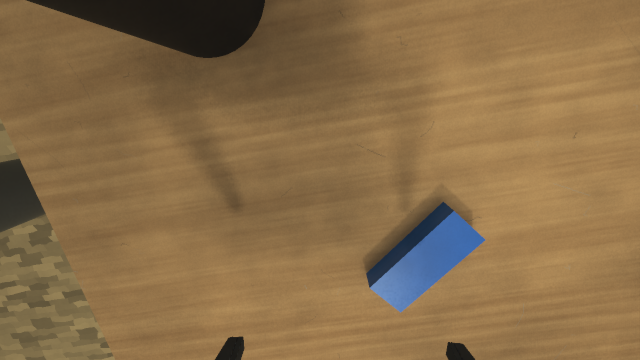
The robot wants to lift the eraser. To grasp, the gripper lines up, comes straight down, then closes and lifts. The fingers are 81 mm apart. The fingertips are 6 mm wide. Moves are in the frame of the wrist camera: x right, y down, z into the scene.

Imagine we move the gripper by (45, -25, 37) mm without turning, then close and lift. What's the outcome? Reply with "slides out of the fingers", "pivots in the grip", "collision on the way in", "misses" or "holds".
holds

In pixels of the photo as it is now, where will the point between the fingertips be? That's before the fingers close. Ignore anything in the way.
(422, 256)
